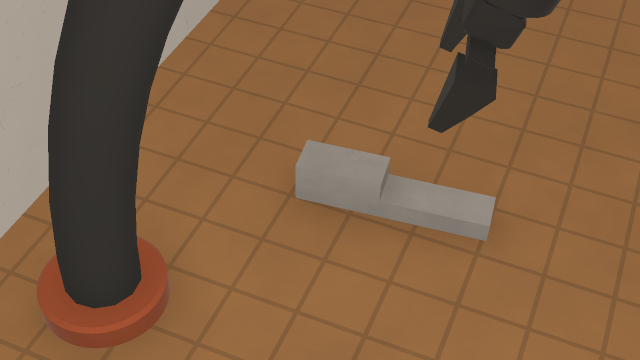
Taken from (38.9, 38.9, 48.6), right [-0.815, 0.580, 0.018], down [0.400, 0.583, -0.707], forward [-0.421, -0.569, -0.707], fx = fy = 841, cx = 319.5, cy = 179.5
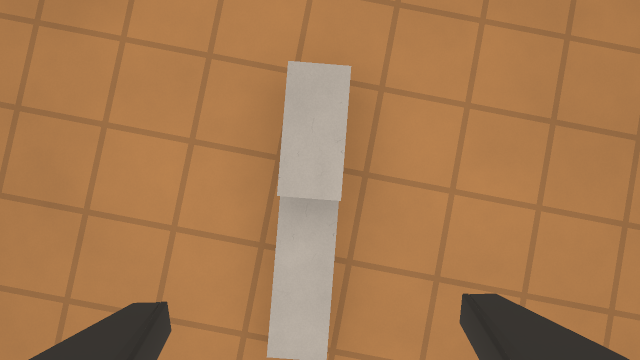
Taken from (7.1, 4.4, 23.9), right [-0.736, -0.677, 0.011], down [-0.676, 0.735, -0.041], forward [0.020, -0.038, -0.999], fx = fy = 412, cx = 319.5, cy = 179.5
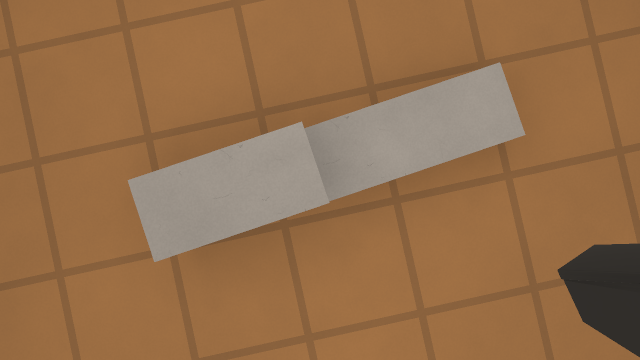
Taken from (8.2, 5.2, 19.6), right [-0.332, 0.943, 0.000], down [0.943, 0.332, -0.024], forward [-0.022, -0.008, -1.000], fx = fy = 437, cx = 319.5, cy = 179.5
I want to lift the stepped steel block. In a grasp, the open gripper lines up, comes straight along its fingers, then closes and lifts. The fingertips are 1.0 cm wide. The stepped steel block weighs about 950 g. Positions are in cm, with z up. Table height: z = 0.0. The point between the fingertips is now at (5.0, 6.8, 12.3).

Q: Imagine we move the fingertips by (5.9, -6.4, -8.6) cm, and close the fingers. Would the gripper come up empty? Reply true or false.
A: true

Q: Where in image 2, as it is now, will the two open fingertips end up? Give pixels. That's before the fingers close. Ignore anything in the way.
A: (232, 87) and (395, 84)

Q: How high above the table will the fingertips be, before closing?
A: 3.7 cm
